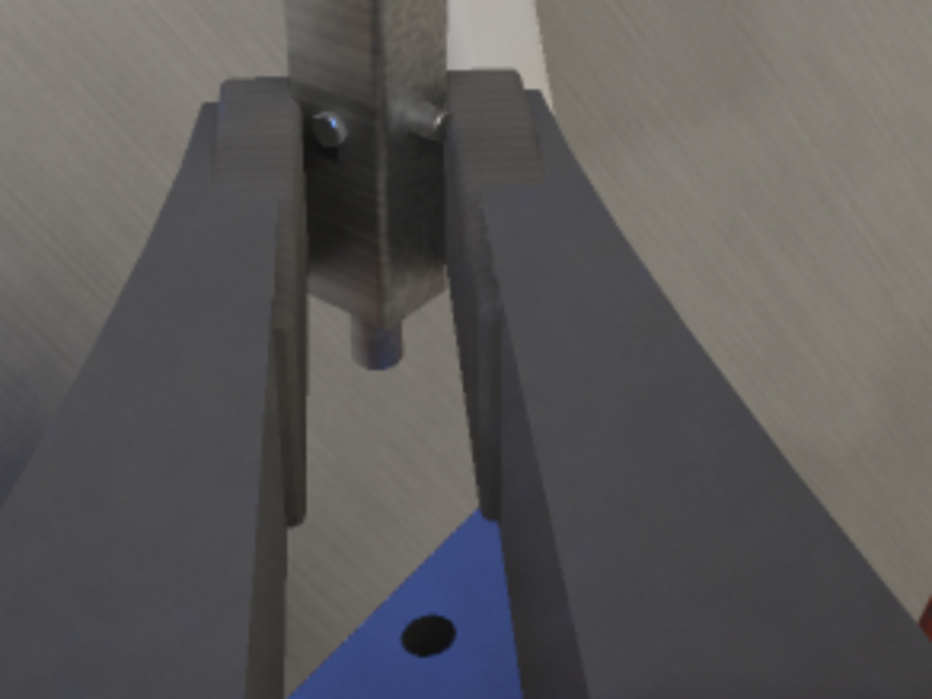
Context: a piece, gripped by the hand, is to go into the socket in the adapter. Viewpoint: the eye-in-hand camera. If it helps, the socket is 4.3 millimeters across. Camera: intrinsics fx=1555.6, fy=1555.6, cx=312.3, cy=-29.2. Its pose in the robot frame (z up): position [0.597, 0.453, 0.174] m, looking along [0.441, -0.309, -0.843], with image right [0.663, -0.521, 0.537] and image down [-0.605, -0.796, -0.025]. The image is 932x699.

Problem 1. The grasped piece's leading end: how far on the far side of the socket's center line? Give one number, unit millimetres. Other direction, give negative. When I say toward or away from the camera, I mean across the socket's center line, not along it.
0.2

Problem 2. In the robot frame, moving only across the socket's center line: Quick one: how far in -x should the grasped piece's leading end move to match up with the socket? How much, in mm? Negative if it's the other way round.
0.9

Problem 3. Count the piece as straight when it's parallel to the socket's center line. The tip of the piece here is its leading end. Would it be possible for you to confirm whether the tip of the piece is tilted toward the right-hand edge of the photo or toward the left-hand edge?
It is tilted toward the left-hand edge.

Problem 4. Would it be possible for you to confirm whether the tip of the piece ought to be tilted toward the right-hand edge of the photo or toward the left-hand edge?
It ought to be tilted toward the right-hand edge.

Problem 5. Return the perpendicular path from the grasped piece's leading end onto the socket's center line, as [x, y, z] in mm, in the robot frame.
[-0.9, 0.3, -0.4]

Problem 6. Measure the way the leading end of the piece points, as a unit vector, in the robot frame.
[-0.37, -0.88, -0.31]

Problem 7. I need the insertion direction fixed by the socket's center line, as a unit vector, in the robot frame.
[-0.28, -0.94, -0.19]

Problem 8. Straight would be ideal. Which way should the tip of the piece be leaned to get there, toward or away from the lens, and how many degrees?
Toward the lens, 3°

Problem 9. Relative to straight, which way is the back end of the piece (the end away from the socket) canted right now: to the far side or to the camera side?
Camera side

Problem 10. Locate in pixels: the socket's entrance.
[428, 635]

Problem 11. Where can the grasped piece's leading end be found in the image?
[376, 355]

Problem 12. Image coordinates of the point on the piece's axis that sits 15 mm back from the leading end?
[370, 170]

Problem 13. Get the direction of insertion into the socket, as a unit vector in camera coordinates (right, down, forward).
[0.21, 0.92, 0.33]

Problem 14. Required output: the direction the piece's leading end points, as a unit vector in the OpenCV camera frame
[0.04, 0.93, 0.37]

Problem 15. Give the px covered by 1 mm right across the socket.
13.1

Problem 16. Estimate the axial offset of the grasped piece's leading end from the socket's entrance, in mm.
25.1

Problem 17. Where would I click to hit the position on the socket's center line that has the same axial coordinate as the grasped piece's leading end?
[363, 360]

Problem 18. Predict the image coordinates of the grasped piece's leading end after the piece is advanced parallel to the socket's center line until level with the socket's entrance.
[440, 630]
